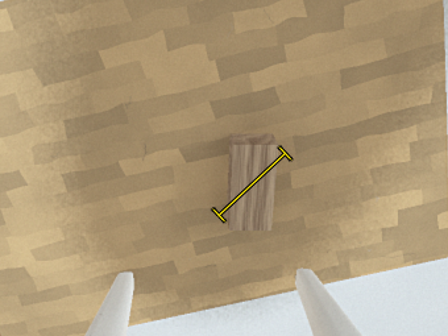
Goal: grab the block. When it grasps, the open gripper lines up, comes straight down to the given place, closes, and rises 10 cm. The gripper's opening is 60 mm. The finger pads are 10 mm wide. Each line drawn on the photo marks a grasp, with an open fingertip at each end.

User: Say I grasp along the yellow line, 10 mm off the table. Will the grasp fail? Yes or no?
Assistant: No
